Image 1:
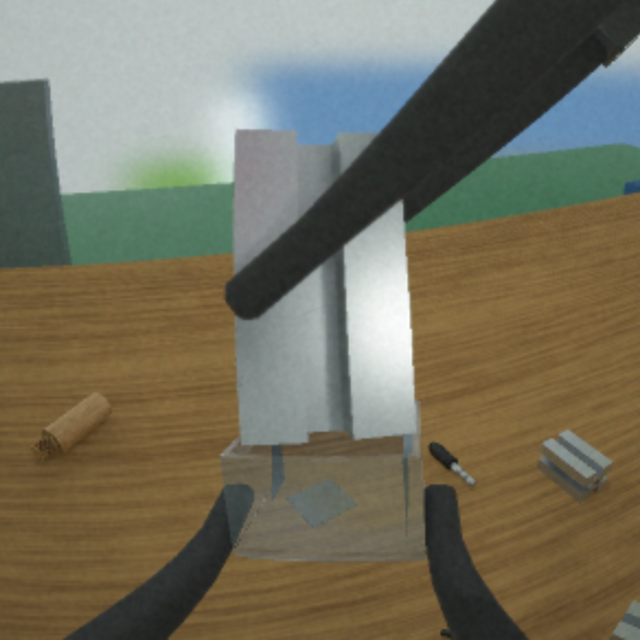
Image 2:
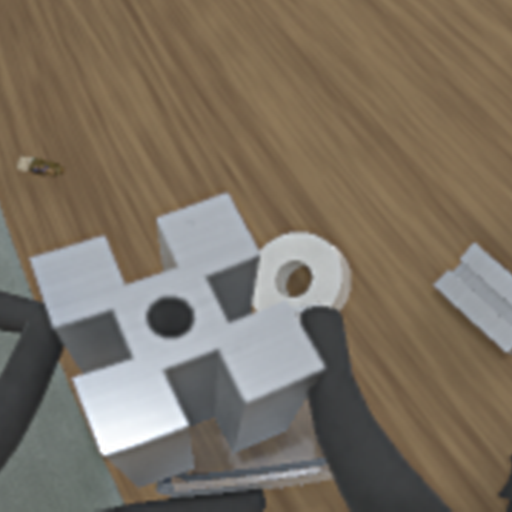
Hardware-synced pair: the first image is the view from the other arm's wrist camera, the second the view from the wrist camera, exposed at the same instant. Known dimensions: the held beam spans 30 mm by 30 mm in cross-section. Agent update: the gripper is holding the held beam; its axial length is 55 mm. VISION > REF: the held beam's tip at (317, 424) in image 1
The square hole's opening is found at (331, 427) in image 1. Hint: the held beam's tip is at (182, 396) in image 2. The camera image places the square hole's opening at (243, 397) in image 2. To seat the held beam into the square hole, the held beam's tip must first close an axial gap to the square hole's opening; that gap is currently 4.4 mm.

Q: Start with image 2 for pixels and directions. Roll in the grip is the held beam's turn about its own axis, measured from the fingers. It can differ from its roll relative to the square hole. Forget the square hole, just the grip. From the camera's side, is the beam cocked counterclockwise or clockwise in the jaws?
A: counterclockwise

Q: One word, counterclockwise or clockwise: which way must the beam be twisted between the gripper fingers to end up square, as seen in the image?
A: clockwise

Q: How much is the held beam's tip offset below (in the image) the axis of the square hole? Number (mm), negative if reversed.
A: 0.4

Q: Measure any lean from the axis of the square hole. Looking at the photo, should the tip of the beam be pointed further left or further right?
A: It should be pointed further right.

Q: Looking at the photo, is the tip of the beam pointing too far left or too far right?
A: It's pointing too far left.

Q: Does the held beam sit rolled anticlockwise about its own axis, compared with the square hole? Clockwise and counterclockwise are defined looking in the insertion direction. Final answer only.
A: Yes

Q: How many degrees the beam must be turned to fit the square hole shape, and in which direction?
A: 18° clockwise

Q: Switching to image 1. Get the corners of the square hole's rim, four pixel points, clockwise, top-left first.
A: (277, 406), (404, 404), (401, 450), (242, 449)

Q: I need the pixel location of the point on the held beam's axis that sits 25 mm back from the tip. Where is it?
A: (311, 300)

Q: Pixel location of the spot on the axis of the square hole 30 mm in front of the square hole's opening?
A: (322, 291)

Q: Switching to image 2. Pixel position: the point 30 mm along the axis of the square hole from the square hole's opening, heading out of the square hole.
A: (227, 365)

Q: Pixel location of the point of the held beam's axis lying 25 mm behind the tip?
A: (177, 367)

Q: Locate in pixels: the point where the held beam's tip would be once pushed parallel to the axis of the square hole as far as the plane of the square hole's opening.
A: (185, 400)

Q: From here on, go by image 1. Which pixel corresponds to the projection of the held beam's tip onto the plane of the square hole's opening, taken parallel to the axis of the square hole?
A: (319, 445)
